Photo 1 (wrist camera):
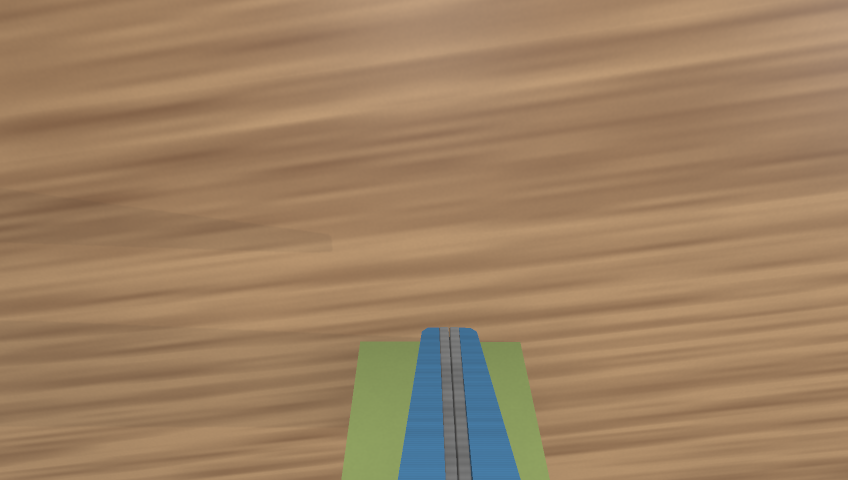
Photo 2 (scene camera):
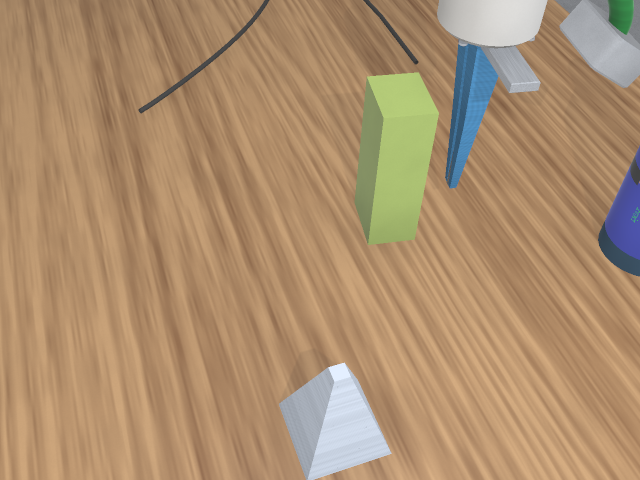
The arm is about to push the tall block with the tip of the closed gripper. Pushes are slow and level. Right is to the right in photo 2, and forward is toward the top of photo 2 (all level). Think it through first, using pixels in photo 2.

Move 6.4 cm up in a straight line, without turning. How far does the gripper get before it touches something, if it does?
Path of the gripper's tip: (450, 184) to (467, 110)
Height above the table: 3.0 cm to 9.4 cm
Nothing is in the way.
Answer: All the way
